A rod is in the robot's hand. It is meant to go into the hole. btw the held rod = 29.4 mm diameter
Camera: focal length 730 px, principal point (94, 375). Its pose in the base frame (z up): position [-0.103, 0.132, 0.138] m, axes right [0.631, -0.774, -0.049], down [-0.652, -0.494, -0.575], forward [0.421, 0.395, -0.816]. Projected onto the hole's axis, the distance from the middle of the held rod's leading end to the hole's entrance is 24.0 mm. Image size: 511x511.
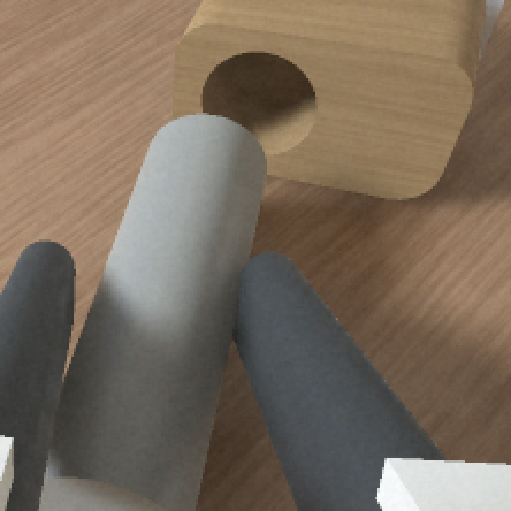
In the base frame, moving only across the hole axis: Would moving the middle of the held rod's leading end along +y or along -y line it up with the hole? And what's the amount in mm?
-y, 6 mm
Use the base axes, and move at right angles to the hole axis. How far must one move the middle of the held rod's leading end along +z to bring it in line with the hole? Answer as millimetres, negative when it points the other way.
2
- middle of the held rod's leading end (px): (205, 167)
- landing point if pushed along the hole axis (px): (231, 109)
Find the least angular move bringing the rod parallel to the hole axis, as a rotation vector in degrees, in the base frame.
[0, -1, -5]
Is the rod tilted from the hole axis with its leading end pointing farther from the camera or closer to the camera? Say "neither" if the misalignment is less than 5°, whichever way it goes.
neither
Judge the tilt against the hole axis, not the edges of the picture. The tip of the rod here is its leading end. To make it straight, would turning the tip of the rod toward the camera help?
Yes
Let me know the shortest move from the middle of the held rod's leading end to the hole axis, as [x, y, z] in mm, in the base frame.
[2.1, -6.3, 2.3]
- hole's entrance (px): (257, 106)
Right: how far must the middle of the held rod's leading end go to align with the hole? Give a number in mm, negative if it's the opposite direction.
6
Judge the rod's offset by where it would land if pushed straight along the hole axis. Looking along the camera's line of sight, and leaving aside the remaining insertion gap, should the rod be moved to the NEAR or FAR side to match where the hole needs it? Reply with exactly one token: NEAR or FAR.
NEAR
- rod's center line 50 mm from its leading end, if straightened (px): (139, 318)
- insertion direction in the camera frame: [0.36, -0.77, 0.52]
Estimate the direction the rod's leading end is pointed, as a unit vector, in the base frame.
[0.92, 0.40, -0.01]
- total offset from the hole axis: 7 mm
